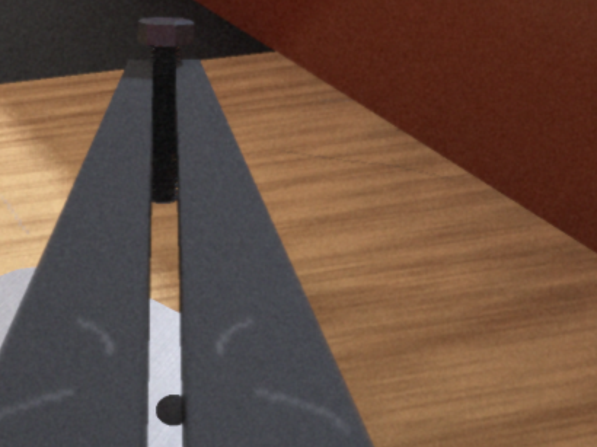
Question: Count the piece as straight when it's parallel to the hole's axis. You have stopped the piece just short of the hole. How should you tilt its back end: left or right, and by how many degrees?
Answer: Left, 4°
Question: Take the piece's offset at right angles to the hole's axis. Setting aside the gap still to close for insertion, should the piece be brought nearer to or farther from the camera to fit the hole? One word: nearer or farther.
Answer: nearer
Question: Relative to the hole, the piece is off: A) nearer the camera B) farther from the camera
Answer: B
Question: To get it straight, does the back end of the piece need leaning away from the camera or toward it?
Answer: Toward the camera
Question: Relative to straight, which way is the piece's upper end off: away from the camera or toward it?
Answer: Its upper end is off away from the camera.
